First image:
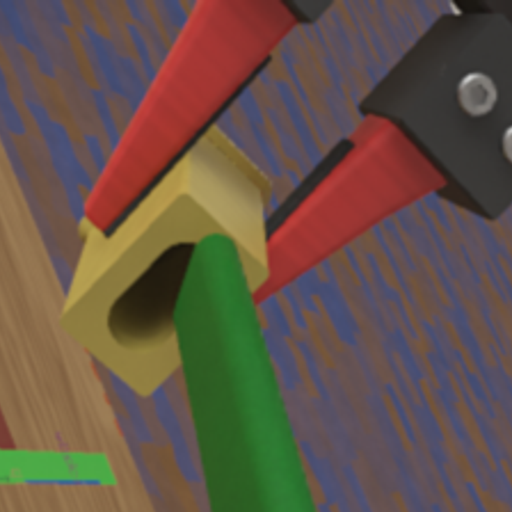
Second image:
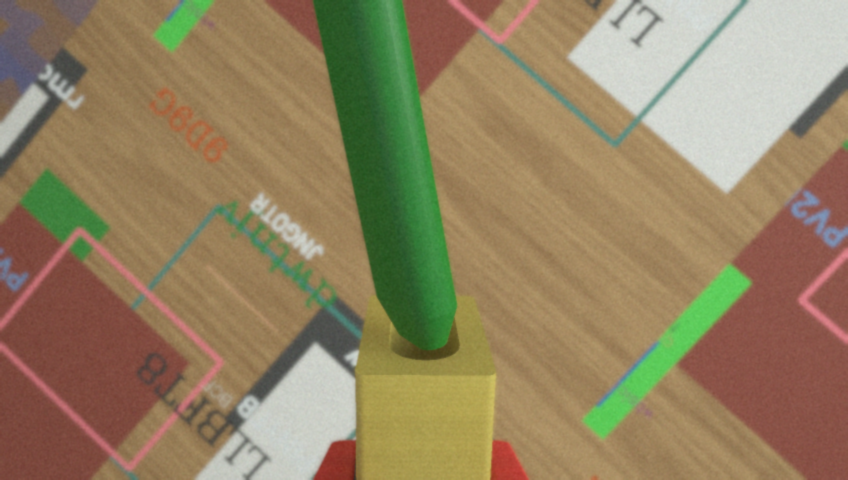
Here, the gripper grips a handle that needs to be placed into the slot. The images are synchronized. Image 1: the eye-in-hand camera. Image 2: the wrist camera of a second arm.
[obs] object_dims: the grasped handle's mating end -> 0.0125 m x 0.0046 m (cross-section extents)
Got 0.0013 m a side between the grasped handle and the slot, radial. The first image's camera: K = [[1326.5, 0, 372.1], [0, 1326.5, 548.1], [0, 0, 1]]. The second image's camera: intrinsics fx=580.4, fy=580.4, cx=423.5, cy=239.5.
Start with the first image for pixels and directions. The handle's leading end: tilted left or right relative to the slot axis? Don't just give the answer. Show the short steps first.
Leading end at (200, 269)
30 mm back along its center line: (236, 414)
If it were straight, that would be at (194, 367)
The difference has a component of 46.9 px right
At about 10.99 px/mm, that's 46.9 / 10.99 = 4.3 mm
Its back end leans asin(4.3 / 30) = 8° that way, so its leading end points left
So: left

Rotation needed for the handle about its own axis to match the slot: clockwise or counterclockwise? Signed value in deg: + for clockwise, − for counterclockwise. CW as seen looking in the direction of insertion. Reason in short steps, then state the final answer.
Across its leading end, its midline runs from (188, 266) to (212, 272)
Matched to the slot, that would run from (191, 261) to (210, 277)
So it's rolled about 26° counterclockwise
So: 26

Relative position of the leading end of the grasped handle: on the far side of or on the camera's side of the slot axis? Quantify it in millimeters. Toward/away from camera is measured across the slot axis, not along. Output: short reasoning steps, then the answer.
The first image: leading end at (200, 269), slot at (163, 298)
The second image: leading end at (421, 336), slot at (423, 328)
Let g be the gap along the axis, d the offset away from the first image's camera, and s the offset to the right in the first image
s ≈ 3.7 mm
In the first image it looks -3.8 mm out along the axis: 0.31 g + 0.95 d - 0.04 s = -3.8
In the second image it looks -0.8 mm out along the axis: 0.92 g + 0.31 d - 0.25 s = -0.8
Solving: g = 1.6 mm, d = -4.4 mm
So: camera's side, 4.4 mm

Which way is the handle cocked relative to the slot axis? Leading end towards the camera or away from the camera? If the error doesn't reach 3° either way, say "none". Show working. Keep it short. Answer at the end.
Leading end at (200, 269)
30 mm back along its center line: (236, 414)
If it were straight, that would be at (194, 367)
The difference has a component of 43.7 px away from the camera
At about 10.17 px/mm, that's 43.7 / 10.17 = 4.3 mm
Its back end leans asin(4.3 / 30) = 8° that way, so its leading end points towards the camera
So: towards
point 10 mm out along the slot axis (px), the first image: (159, 328)
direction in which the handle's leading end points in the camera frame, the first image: [-0.21, -0.61, 0.76]
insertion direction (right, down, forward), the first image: [-0.10, -0.48, 0.87]
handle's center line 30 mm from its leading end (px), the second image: (359, 23)
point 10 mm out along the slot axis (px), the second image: (425, 241)
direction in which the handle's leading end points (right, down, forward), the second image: [0.18, 0.96, 0.23]
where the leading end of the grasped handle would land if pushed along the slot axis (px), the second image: (421, 351)
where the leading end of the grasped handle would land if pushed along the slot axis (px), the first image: (201, 264)

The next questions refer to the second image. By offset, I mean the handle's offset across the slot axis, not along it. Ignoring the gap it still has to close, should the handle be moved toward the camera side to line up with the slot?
No

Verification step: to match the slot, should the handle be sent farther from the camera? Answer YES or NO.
YES
